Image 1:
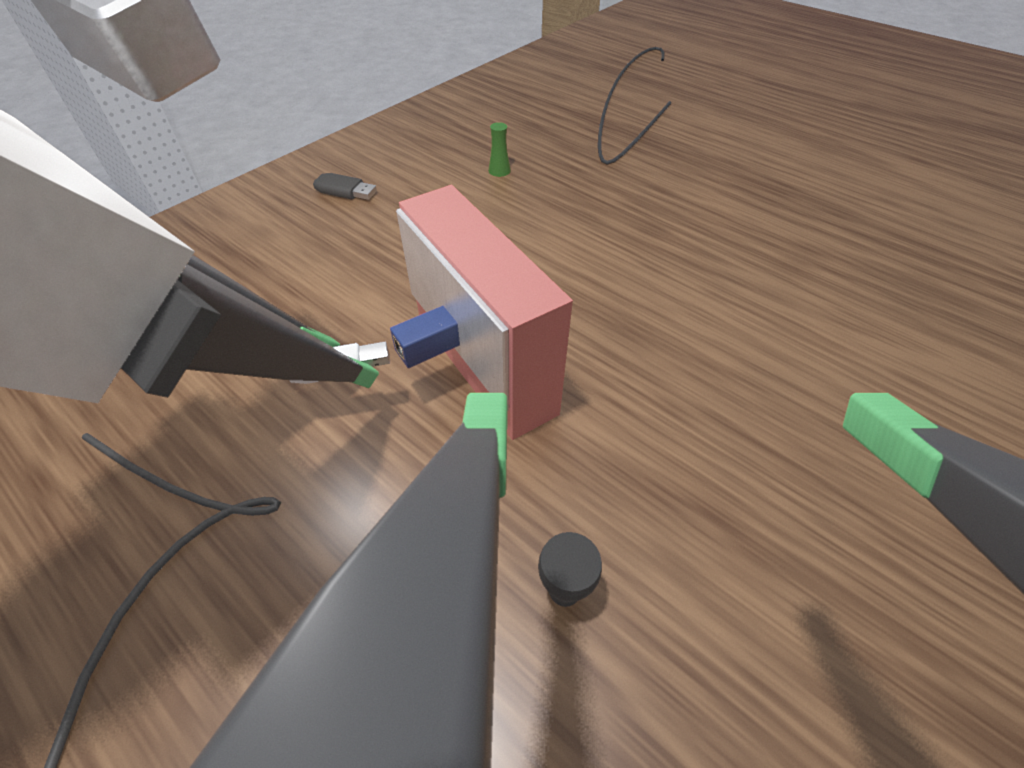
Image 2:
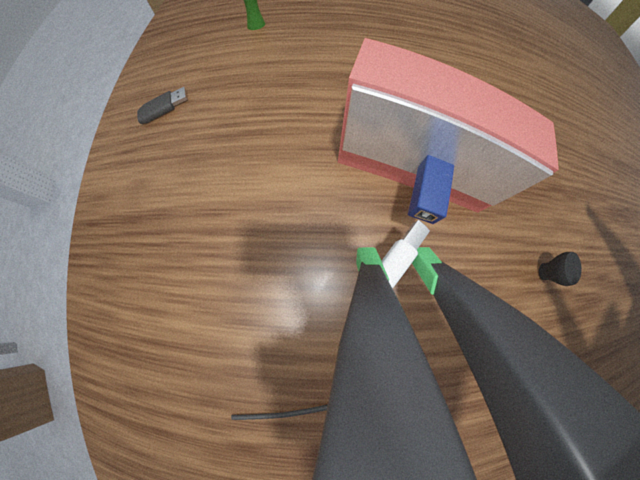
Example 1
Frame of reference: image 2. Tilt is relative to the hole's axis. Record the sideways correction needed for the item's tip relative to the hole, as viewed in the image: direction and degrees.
Left, 21°
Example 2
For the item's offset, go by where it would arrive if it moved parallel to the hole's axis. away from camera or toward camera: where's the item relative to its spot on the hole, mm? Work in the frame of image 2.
away from camera, 0.8 mm
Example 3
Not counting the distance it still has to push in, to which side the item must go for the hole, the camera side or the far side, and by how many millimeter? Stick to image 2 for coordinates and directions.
To the camera side, 0.8 mm.
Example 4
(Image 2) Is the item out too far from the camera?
Yes
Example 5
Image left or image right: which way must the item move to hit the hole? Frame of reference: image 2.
Image right
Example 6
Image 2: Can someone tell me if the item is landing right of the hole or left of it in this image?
It's landing left of it.
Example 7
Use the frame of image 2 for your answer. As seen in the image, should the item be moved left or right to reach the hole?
Right
